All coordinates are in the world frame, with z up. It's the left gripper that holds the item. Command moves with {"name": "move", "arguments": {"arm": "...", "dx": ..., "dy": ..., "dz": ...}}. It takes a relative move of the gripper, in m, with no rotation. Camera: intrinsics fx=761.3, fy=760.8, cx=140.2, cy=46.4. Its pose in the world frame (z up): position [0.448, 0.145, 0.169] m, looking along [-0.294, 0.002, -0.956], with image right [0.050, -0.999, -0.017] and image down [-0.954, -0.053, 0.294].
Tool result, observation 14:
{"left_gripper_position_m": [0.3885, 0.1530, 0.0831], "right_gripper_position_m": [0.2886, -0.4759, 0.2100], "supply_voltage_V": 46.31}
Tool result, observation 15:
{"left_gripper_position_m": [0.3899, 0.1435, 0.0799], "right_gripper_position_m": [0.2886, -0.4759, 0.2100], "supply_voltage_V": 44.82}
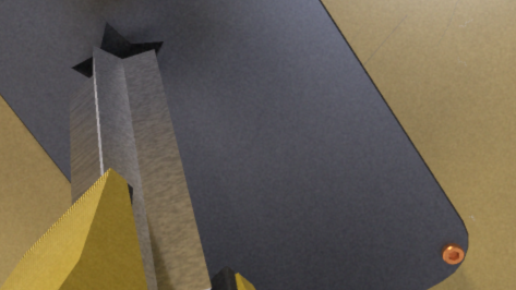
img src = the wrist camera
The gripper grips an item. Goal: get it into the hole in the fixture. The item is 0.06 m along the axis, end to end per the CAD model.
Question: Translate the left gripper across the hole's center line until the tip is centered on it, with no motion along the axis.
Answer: {"name": "move", "arguments": {"arm": "left", "dx": 0.0000, "dy": -0.0002, "dz": 0.0000}}

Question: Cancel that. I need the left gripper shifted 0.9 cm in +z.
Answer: {"name": "move", "arguments": {"arm": "left", "dx": 0.0000, "dy": 0.0000, "dz": 0.0090}}

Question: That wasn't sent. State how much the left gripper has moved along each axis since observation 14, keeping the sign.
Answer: [0.0014, -0.0095, -0.0032]
